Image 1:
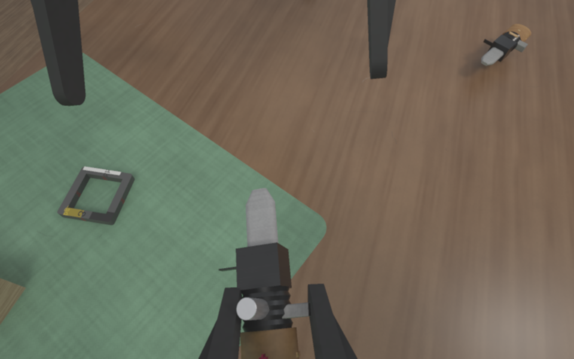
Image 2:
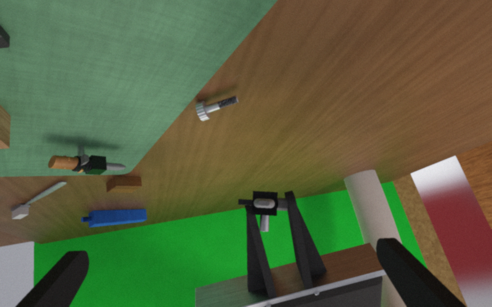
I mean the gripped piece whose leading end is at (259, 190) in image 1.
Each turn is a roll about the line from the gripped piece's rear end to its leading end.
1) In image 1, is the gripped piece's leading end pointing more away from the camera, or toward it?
Away

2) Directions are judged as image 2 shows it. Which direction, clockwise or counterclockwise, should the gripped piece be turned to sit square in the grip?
Counterclockwise

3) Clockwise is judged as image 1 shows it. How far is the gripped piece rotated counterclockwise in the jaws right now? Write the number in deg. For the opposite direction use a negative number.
18
